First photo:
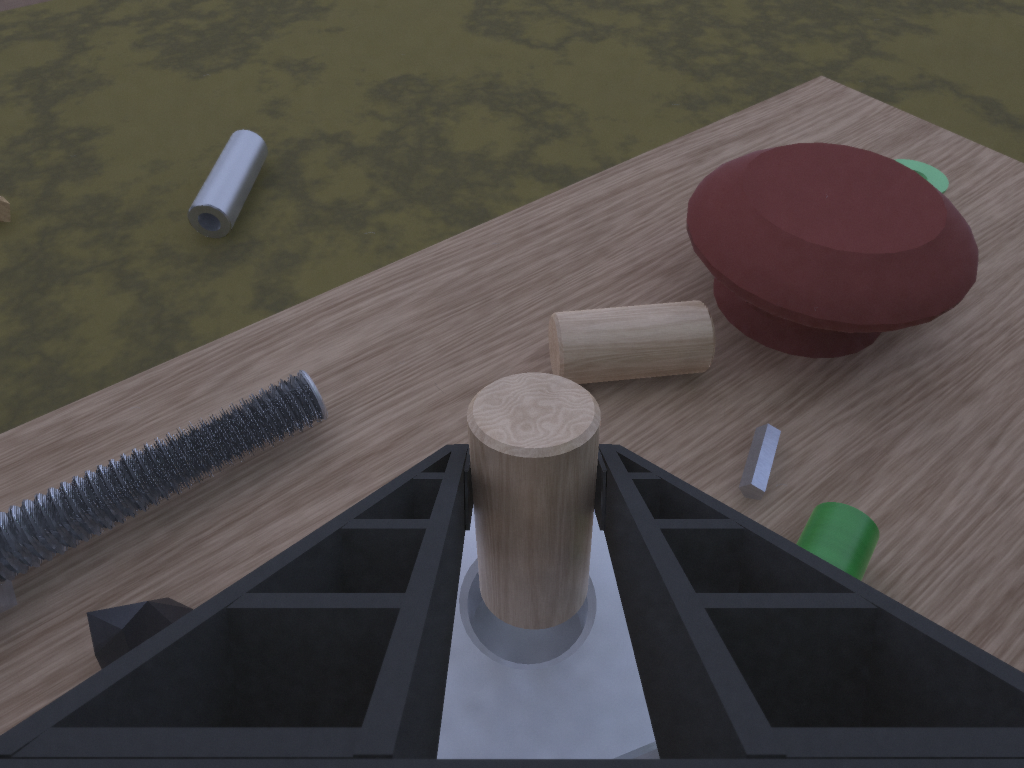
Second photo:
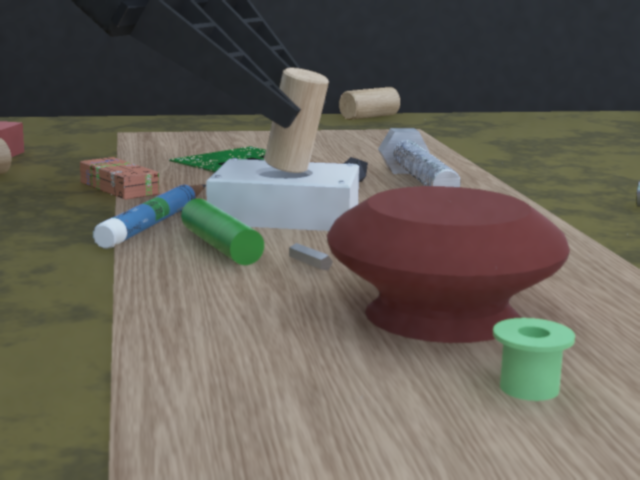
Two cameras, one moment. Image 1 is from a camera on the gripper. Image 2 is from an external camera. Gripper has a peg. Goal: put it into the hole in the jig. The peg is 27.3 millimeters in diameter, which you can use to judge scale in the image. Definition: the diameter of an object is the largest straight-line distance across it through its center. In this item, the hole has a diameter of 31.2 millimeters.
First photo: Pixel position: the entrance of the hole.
(527, 599)
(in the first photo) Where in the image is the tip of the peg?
(533, 584)
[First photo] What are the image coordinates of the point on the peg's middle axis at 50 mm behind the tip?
(533, 433)
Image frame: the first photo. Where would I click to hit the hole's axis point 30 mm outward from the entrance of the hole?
(530, 543)
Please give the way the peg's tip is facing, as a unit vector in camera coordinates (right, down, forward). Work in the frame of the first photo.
[0.02, 0.81, 0.59]
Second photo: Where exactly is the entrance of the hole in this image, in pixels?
(284, 172)
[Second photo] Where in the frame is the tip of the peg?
(285, 165)
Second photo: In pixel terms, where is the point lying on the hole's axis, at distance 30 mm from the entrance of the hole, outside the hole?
(284, 123)
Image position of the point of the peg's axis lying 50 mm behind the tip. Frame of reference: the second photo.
(303, 85)
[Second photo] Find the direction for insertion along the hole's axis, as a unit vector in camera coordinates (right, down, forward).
[-0.02, 0.96, 0.27]
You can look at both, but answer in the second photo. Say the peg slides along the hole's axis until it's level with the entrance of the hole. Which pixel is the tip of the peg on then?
(285, 173)
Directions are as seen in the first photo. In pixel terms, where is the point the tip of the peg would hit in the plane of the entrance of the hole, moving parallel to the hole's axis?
(533, 592)
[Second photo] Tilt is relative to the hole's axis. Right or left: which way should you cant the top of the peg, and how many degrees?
Left, 11.7 degrees
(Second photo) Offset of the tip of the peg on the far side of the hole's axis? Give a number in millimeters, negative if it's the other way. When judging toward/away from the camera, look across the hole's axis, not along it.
-2.1
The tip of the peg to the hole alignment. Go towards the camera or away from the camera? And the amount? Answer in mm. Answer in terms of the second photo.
Away, 2.1 mm
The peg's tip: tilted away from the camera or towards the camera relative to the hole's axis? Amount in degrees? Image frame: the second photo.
Away, 5.1°
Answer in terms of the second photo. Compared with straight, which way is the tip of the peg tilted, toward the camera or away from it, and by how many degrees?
Away from the camera, 5.1°
